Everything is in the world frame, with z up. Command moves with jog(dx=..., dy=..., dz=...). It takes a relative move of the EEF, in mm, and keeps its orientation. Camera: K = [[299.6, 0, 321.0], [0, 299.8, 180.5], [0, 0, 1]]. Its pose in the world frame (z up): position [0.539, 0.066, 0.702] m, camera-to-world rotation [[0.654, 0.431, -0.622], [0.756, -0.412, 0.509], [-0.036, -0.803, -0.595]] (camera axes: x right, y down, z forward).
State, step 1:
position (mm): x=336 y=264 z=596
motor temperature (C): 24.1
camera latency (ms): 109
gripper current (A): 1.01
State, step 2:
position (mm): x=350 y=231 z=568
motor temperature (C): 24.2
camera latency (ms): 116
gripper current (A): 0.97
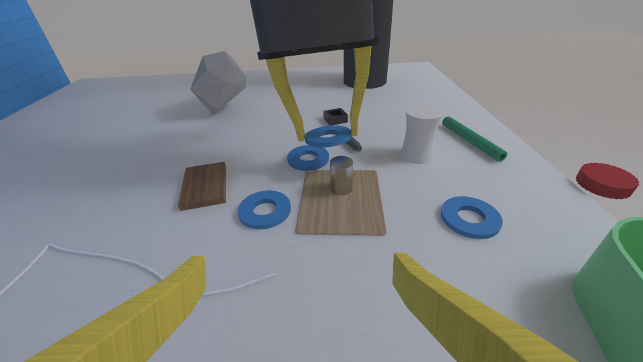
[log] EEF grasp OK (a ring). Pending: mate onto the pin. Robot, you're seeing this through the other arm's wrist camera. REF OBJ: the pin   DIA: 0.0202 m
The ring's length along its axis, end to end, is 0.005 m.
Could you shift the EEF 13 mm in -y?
jog(dx=0, dy=-13, dz=0)
